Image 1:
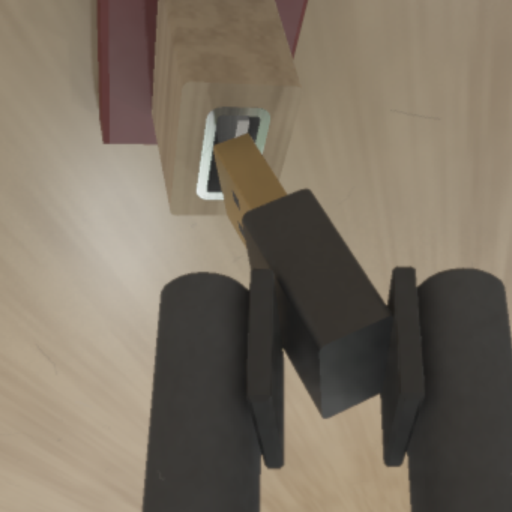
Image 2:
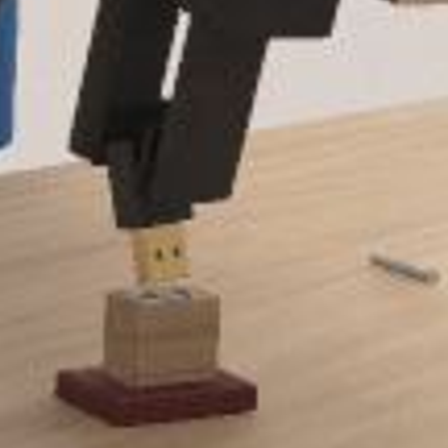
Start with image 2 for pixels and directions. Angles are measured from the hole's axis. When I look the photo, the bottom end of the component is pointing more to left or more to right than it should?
right
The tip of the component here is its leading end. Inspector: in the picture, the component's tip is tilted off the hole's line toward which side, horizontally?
Right
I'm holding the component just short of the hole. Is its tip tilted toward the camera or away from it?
Toward the camera.
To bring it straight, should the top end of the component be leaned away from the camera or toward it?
Lean it 8 degrees toward the camera.
